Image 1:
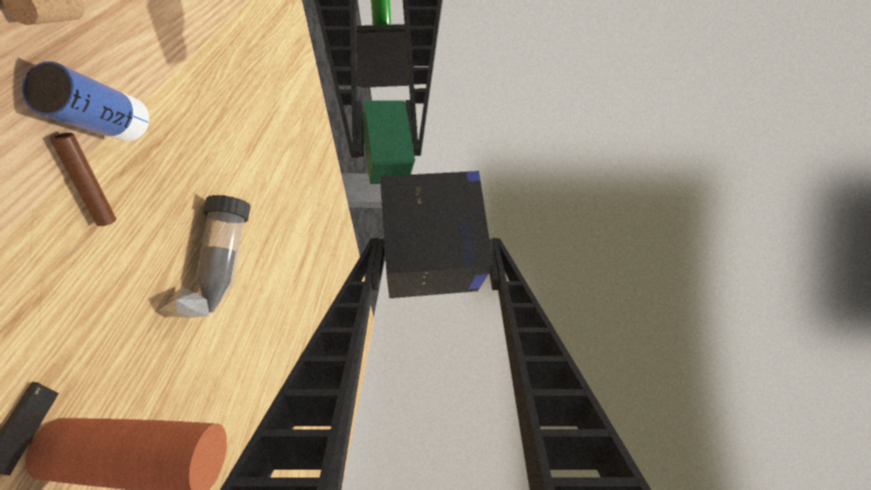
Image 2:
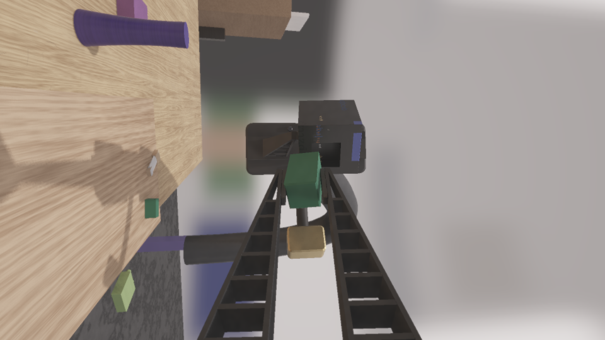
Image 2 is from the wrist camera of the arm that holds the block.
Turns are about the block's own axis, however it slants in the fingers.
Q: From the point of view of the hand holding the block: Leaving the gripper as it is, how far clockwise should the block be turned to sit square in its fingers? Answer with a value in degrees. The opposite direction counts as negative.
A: 8
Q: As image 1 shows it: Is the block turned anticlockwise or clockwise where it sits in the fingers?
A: Clockwise
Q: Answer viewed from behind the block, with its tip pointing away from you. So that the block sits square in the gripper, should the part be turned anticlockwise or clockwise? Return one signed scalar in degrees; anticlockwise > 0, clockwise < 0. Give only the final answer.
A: -8
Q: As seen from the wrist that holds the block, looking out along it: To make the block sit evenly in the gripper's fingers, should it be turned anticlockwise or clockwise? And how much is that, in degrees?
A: Clockwise, 8°
